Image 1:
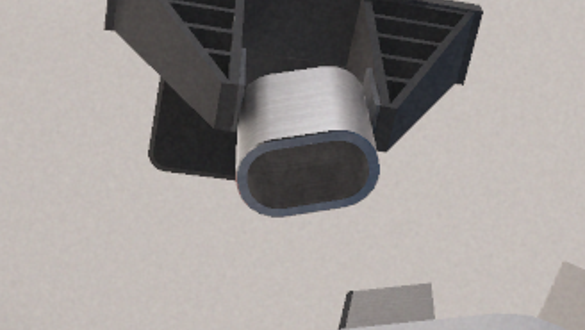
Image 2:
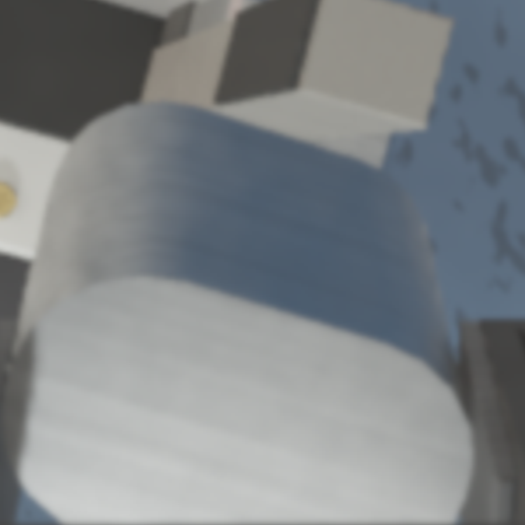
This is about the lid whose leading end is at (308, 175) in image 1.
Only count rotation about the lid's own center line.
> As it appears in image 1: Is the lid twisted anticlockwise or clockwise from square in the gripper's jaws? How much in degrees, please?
Anticlockwise, 19°

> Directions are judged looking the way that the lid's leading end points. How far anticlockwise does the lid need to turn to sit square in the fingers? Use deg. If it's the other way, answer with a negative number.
+19
